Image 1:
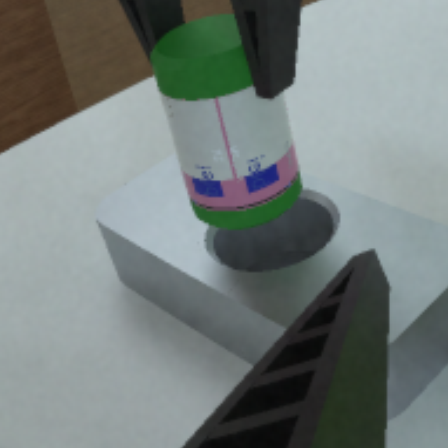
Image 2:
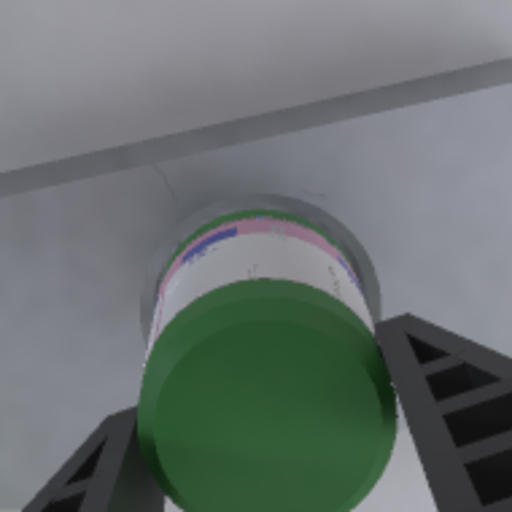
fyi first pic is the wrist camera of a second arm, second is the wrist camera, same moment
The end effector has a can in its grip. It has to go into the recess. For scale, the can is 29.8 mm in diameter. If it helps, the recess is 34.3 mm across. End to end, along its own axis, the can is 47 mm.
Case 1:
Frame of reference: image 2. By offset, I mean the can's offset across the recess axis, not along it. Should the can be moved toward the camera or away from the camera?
away from the camera

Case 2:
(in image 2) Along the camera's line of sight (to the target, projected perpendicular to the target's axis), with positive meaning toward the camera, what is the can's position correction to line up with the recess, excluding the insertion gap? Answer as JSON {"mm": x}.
{"mm": -5}

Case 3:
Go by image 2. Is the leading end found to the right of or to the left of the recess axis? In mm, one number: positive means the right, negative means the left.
0

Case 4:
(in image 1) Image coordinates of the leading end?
(248, 199)

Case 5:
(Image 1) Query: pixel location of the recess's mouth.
(271, 226)

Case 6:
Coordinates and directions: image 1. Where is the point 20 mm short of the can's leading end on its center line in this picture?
(232, 134)

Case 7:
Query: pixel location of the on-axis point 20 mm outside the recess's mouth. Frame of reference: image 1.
(257, 165)

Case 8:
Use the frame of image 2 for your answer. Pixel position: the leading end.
(258, 304)

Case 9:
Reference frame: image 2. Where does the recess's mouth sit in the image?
(260, 312)

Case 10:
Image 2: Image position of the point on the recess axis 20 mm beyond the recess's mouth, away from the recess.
(264, 354)

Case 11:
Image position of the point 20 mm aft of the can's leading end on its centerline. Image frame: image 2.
(262, 348)

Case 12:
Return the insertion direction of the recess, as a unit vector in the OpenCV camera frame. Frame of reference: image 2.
[-0.01, -0.31, 0.95]

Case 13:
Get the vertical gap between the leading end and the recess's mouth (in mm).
12

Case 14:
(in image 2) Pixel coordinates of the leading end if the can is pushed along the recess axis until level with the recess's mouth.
(256, 281)

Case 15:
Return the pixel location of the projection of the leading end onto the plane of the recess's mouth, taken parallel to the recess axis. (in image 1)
(257, 235)

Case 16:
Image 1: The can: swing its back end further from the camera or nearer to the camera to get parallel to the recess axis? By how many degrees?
0 deg

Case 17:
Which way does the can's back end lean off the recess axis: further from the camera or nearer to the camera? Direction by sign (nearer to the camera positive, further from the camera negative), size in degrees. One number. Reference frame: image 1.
0
